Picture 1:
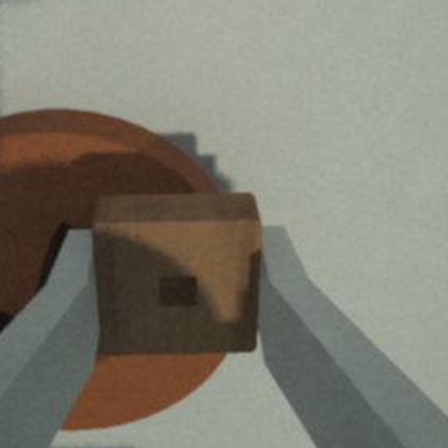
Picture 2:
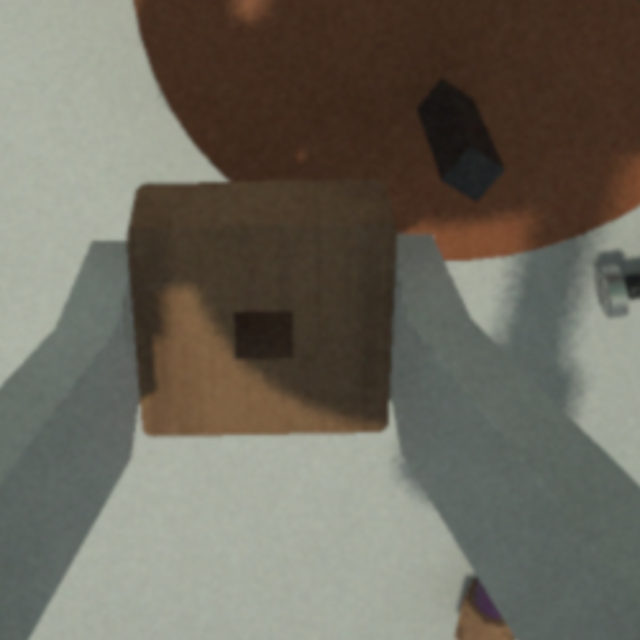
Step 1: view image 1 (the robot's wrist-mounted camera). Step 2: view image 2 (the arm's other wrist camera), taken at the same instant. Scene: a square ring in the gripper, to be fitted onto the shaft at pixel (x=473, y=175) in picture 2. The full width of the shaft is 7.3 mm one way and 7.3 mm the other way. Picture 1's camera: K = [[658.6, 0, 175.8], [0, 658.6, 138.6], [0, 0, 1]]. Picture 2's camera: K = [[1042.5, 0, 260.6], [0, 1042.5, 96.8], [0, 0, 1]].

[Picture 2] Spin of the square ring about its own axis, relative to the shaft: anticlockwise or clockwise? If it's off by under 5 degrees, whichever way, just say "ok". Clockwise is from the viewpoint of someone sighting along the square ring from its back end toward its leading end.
anticlockwise

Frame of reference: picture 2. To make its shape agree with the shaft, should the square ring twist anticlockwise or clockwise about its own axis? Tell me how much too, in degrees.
clockwise, 35 degrees

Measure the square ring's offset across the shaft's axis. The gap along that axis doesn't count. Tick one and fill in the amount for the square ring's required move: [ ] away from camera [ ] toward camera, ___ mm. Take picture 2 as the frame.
Toward camera, 8.2 mm

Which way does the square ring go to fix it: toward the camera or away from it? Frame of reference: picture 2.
Toward the camera, 8.2 mm.
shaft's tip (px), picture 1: [52, 290]
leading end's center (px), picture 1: [177, 259]
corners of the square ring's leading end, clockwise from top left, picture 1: [96, 195], [255, 191], [250, 318], [106, 321]
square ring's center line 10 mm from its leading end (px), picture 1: [177, 284]
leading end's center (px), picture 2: [262, 285]
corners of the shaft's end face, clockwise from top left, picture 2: [469, 146], [505, 169], [476, 202], [440, 180]
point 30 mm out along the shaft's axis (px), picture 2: [517, 285]
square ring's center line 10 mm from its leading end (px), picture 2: [263, 324]
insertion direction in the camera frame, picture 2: [-0.01, -0.42, 0.91]
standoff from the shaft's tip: 0.78 cm
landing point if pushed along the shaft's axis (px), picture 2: [262, 257]
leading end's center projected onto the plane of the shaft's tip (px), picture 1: [176, 242]

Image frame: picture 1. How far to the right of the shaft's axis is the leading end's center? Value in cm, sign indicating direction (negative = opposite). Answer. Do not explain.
3.11

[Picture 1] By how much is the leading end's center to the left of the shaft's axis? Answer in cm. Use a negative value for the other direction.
-3.11

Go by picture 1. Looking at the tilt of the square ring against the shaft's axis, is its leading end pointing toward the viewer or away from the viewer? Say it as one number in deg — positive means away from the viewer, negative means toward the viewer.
0

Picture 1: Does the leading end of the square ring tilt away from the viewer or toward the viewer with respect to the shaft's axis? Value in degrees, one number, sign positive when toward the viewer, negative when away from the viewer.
0
